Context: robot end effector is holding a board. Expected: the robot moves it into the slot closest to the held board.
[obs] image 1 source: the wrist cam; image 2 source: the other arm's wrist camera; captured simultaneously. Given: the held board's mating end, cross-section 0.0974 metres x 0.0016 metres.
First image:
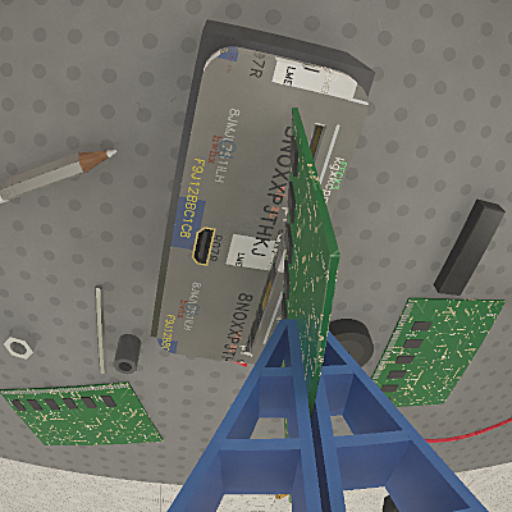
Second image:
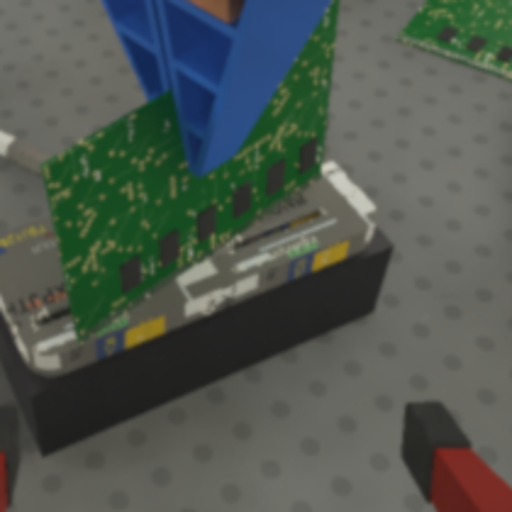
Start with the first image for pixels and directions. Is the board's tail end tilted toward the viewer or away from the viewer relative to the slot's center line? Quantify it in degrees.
Away, 1°

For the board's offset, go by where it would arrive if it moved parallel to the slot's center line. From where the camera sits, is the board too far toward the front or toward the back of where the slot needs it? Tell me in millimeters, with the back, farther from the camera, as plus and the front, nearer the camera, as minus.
-5.6 mm

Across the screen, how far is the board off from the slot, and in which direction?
3.7 mm to the right

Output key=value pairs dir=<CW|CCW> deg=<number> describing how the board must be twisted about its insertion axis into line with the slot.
dir=CW deg=13

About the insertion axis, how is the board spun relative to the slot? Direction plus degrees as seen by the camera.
CCW 13°

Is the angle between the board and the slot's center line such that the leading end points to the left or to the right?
Right
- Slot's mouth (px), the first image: (278, 258)
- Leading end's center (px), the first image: (287, 246)
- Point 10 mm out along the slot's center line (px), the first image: (281, 276)
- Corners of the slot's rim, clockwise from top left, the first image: (314, 130), (322, 132), (250, 350), (245, 350)
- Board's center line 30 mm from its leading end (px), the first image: (294, 308)
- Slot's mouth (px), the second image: (186, 263)
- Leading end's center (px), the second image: (207, 254)
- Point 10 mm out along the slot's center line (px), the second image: (187, 242)
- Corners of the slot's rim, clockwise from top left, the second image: (40, 317), (315, 210), (319, 214), (43, 323)
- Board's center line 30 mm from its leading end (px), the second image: (205, 183)
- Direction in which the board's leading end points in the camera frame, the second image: [0.09, 0.71, 0.70]
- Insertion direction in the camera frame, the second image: [0.03, 0.70, 0.72]
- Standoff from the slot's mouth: 2.0 mm
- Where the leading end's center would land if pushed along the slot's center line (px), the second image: (207, 258)
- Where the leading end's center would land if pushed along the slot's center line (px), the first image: (286, 243)

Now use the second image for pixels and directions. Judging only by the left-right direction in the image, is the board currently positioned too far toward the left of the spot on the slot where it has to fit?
No

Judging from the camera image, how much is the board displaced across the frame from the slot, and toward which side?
6.2 mm toward the right

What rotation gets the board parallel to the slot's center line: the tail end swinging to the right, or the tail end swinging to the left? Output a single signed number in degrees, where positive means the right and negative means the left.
4

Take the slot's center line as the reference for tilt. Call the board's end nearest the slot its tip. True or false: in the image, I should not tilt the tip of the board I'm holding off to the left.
False
